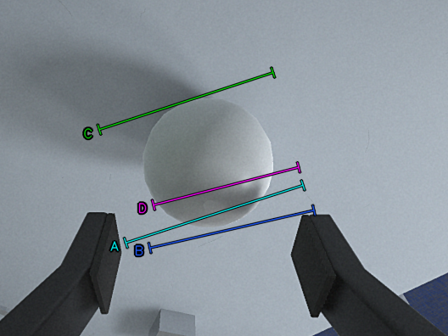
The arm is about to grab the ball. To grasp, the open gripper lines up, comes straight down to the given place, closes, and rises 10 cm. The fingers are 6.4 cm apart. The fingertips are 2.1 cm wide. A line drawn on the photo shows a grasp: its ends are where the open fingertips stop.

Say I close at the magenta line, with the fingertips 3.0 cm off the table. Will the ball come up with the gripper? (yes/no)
yes
